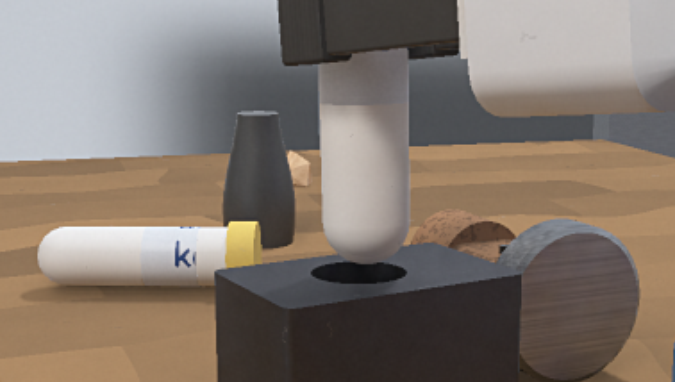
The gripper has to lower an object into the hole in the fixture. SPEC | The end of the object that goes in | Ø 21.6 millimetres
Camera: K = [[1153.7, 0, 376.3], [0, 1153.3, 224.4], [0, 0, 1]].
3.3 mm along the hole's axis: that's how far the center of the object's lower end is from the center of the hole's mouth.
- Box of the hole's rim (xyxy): [310, 261, 406, 284]
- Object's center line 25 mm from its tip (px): (365, 162)
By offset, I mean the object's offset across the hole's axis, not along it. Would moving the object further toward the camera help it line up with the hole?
No
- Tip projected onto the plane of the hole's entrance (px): (366, 275)
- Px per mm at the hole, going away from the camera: 0.9
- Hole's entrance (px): (358, 272)
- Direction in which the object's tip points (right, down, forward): [0.02, 0.99, 0.16]
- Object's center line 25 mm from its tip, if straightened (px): (367, 162)
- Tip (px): (367, 262)
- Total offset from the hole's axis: 4.2 mm
